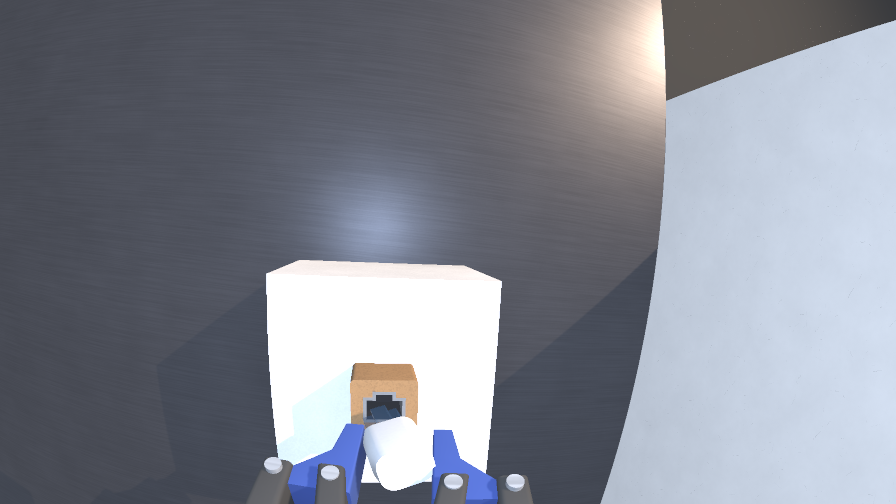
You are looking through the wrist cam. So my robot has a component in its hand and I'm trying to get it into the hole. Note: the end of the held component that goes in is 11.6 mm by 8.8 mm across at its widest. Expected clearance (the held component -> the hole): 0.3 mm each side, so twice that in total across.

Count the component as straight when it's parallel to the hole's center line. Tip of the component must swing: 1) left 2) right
2
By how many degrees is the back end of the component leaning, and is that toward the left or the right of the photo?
9°, toward the right.
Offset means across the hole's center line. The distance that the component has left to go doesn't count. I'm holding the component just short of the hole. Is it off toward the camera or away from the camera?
It's off away from the camera.
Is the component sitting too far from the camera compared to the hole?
Yes
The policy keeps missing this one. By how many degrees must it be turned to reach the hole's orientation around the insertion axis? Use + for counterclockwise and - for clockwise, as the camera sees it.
-15°
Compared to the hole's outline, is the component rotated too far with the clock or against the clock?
against
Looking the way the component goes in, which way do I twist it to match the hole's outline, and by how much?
Clockwise, 15°
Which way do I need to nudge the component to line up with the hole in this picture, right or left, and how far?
Right, 1.1 mm
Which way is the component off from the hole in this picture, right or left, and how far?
Left, 1.1 mm
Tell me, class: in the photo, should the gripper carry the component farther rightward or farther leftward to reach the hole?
It should carry it farther rightward.
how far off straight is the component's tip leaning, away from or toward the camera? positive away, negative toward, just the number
+6°
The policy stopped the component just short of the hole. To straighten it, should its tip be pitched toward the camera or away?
Its tip should be pitched toward the camera.
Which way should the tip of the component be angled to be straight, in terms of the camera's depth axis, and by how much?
Toward the camera, 6°
